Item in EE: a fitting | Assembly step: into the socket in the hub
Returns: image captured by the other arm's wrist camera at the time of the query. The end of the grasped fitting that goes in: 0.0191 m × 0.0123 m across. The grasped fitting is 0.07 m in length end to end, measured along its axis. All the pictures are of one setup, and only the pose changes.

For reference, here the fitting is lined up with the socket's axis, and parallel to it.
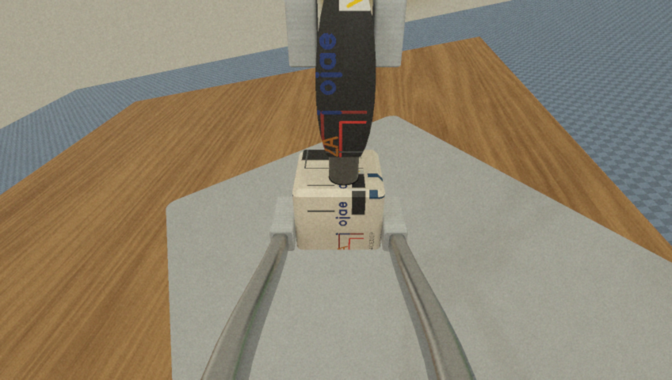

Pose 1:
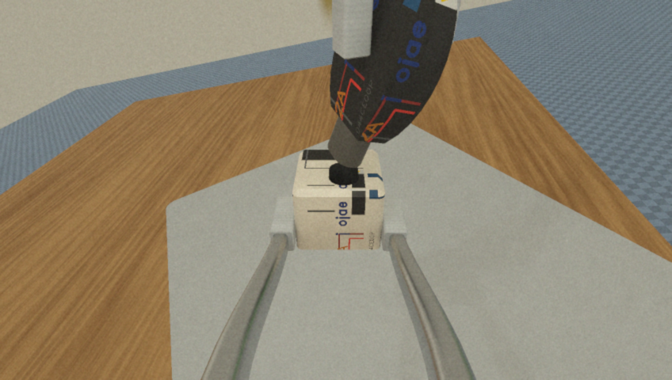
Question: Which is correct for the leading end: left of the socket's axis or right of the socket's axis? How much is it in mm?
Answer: 0.1 mm left
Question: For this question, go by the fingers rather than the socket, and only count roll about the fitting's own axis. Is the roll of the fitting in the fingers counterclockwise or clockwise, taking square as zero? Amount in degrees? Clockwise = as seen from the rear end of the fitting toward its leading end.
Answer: 1° counterclockwise
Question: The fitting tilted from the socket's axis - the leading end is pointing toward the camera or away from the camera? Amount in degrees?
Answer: 0°
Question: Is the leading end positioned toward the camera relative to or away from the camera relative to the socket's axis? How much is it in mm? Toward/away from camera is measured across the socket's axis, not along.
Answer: 2.0 mm away
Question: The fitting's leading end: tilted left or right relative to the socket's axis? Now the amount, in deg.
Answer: 20° left
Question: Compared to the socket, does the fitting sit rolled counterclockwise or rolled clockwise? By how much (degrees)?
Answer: 24° counterclockwise
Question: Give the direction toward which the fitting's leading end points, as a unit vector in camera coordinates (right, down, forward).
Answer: [-0.33, 0.77, 0.54]

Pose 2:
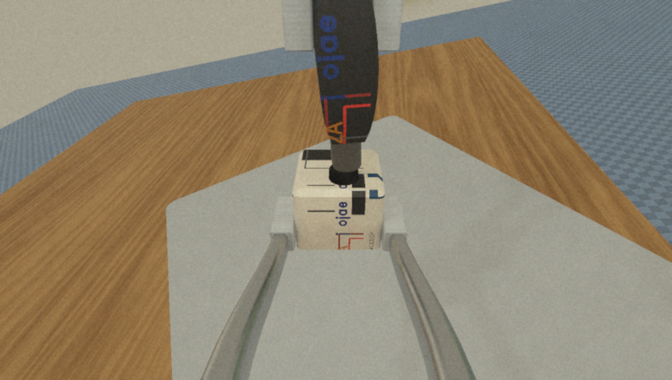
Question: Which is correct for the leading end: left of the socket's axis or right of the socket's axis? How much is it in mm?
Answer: 1.0 mm right
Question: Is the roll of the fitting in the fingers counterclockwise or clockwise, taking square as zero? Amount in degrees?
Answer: 5° counterclockwise
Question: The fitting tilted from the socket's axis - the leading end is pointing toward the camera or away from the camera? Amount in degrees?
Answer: 0°
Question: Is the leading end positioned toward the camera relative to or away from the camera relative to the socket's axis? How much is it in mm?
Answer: 1.5 mm away
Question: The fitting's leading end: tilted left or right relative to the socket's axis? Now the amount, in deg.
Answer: 2° right
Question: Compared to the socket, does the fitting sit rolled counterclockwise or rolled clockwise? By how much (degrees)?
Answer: 5° counterclockwise
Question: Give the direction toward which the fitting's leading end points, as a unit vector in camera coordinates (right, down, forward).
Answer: [0.05, 0.83, 0.56]

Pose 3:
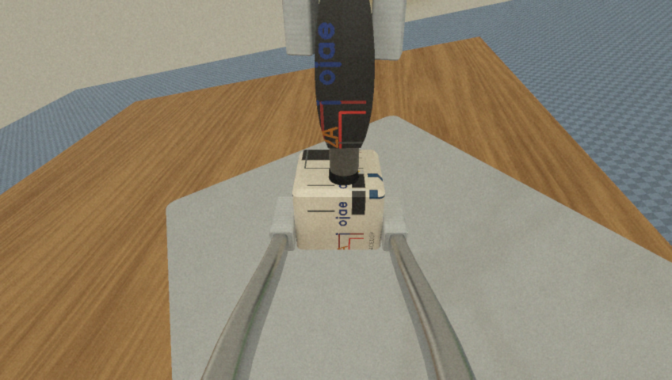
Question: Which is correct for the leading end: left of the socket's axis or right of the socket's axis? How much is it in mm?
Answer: 0.2 mm right
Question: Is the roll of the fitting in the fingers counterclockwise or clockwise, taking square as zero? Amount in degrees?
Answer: 14° counterclockwise
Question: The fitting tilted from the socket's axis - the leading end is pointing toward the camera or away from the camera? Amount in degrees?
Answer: 0°
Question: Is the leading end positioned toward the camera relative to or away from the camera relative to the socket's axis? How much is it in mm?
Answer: 2.2 mm away
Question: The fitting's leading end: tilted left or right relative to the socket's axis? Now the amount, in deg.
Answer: 1° right
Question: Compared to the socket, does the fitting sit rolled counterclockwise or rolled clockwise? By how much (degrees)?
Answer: 0°
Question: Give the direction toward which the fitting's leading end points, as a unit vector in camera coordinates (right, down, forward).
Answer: [0.01, 0.83, 0.56]

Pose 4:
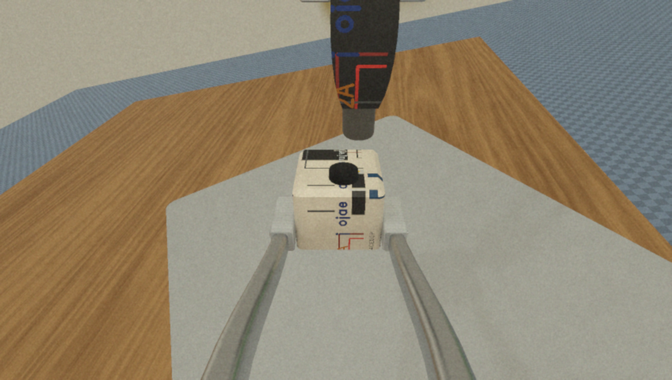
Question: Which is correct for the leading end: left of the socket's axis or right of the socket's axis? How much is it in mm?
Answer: 5.6 mm right
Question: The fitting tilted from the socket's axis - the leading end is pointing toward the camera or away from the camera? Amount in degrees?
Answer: 4° away
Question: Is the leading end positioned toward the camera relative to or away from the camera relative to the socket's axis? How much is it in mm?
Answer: 0.3 mm toward
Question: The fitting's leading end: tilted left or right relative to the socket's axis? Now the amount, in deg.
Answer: 0°
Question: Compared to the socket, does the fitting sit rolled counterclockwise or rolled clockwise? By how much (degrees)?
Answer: 1° clockwise
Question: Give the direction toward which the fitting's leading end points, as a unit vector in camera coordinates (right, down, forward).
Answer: [0.01, 0.78, 0.62]

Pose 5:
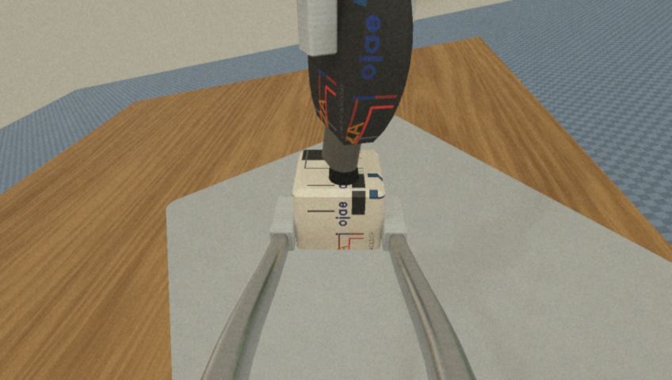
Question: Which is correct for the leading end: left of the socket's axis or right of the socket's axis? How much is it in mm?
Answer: 2.0 mm left
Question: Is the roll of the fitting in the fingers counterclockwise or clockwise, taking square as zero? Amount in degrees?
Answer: 0°
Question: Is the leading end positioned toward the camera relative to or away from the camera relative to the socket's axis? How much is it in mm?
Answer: 0.2 mm away
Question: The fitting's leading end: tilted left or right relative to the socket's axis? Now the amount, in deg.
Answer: 7° left
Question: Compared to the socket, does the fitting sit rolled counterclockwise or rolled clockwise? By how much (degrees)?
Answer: 25° counterclockwise
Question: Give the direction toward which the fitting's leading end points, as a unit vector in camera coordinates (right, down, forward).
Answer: [-0.12, 0.82, 0.56]

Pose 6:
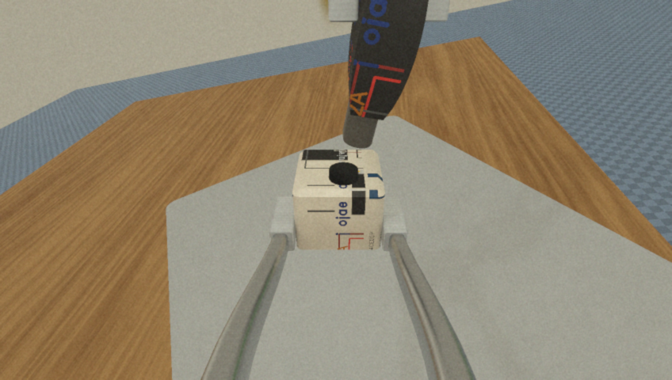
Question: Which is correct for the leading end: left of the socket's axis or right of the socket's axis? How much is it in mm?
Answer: 5.3 mm right
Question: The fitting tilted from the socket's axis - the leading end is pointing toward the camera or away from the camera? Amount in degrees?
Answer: 0°
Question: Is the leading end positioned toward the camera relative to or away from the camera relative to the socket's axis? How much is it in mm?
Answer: 5.3 mm away
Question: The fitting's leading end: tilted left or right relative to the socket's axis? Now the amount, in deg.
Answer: 10° left
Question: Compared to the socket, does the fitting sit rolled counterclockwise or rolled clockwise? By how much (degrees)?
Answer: 0°
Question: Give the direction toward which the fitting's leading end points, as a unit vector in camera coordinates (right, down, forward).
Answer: [-0.17, 0.81, 0.56]

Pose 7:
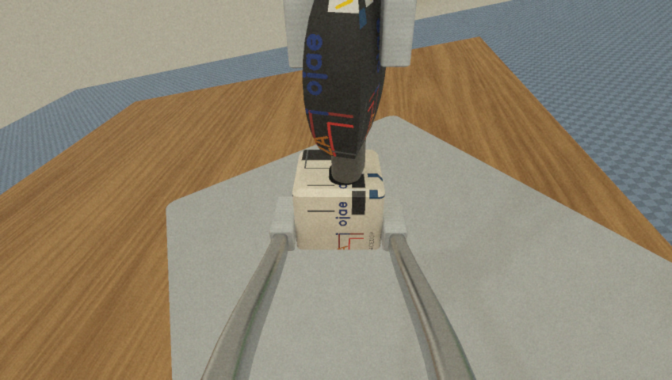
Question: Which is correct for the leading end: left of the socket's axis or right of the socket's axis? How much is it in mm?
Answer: 2.1 mm right
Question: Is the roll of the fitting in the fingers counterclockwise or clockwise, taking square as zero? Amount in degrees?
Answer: 17° clockwise
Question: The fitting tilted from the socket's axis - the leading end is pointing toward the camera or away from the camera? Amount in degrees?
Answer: 3° away
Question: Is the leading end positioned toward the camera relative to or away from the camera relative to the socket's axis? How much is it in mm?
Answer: 0.1 mm toward
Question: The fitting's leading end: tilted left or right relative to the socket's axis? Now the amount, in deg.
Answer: 1° right
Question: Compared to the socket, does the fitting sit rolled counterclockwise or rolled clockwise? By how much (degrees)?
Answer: 17° clockwise
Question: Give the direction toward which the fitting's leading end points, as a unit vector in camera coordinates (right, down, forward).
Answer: [0.02, 0.80, 0.61]
